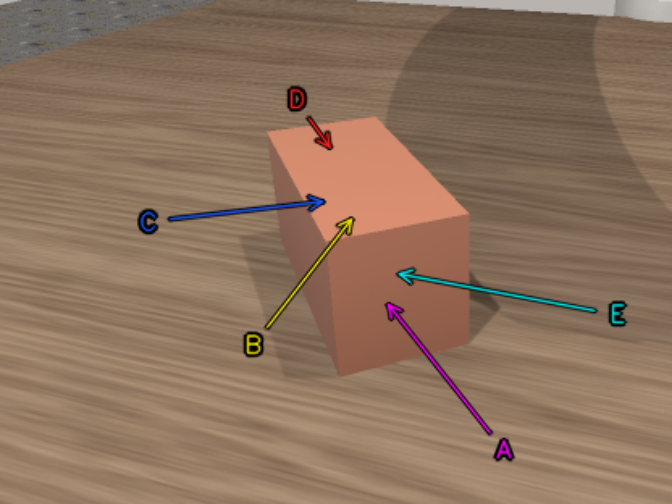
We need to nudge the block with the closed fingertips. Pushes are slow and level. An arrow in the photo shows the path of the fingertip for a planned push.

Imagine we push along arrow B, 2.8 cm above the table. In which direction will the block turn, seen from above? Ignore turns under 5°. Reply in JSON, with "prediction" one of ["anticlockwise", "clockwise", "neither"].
{"prediction": "anticlockwise"}
